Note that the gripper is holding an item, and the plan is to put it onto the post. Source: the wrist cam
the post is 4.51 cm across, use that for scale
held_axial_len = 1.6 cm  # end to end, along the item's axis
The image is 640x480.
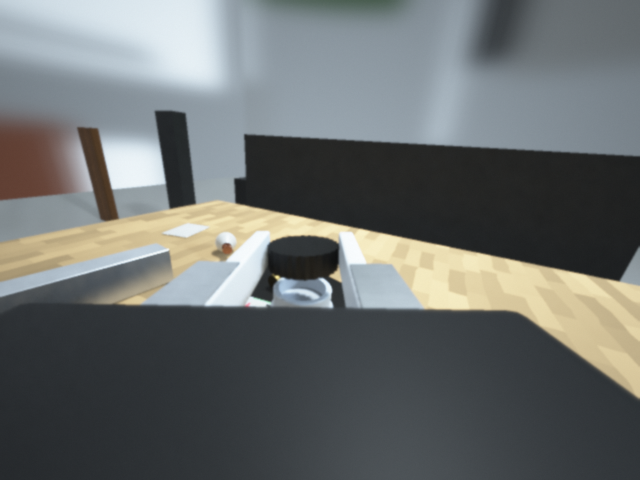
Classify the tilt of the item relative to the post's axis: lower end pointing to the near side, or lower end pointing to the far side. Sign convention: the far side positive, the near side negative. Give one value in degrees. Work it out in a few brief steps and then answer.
If it were straight, the item would be seen about 63° from end-on
It's seen about 68° from end-on
Its back end leans 68 - 63 = 5° to the far side, so its lower end points to the near side
Final answer: -5
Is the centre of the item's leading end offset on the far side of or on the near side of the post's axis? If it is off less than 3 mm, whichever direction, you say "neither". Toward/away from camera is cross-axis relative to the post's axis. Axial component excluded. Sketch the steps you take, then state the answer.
Lower end at [303, 265], post at [302, 286]
Gap along the axis ≈ 21.9 mm
Pushed straight on, it lands at [302, 291]
Its miss has a component of 4.6 px to the near side
Scale that way ≈ 0.71 px/mm
Offset = 4.6 / 0.71 = 6.5 mm
Final answer: near side
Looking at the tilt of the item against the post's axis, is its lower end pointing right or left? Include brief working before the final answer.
Lower end at [303, 265]
10 mm back along its center line: [303, 252]
If it were straight, that would be at [304, 253]
The difference has a component of 0.7 px left
At about 1.41 px/mm, that's 0.7 / 1.41 = 0.5 mm
Its back end leans asin(0.5 / 10) = 3° that way, so its lower end points right
Final answer: right
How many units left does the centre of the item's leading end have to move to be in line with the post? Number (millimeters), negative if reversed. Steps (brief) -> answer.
Lower end at [303, 265], post at [302, 286]
Gap along the axis ≈ 21.9 mm
Pushed straight on, it lands at [302, 291]
Its miss has a component of 0.0 px left
Scale that way ≈ 1.31 px/mm
Offset = 0.0 / 1.31 = 0.0 mm
Final answer: 0.0
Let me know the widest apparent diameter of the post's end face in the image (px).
56
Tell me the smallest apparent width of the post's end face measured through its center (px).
30
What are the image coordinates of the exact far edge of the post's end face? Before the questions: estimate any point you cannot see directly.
[303, 273]
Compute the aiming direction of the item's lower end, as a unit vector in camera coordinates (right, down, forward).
[-0.01, 0.96, 0.28]
